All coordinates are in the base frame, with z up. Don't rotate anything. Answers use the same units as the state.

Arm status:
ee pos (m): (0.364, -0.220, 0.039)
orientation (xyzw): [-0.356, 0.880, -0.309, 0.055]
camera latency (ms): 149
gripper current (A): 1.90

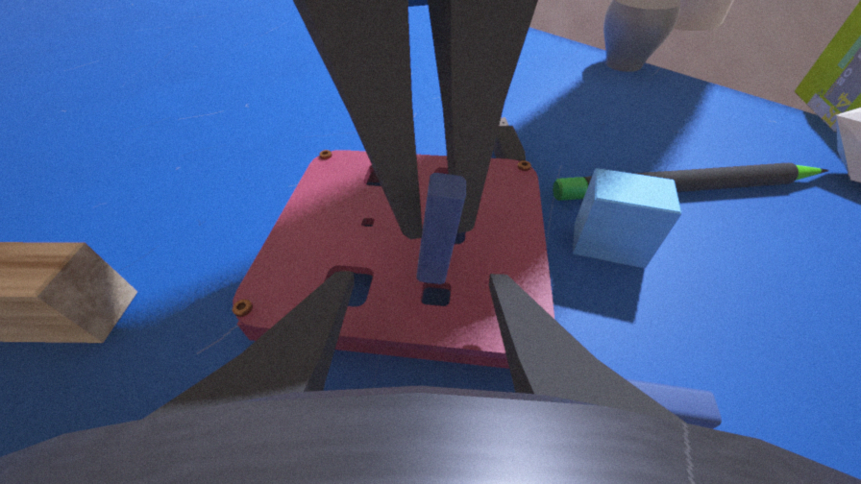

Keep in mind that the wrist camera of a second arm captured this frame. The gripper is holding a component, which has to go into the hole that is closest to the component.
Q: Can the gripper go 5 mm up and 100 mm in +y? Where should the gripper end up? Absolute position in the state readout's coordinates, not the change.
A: (0.364, -0.120, 0.044)
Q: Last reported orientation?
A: [-0.356, 0.880, -0.309, 0.055]
